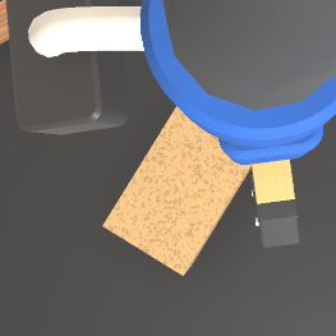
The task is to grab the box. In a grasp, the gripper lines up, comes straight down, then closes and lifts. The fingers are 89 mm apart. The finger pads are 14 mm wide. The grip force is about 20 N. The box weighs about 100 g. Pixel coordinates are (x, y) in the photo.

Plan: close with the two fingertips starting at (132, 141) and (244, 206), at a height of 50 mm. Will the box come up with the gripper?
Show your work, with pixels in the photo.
Way in: clear.
The fingers overlap it by 3 mm from their tips.
Width at the pads: 63 mm
Once gripped, the pads press on it head-on.
Weight: about 100 g
Center of mass: (192, 176), 1 mm horizontally from the middle of where it's gripped
The pads can hold that.
Answer: Yes.
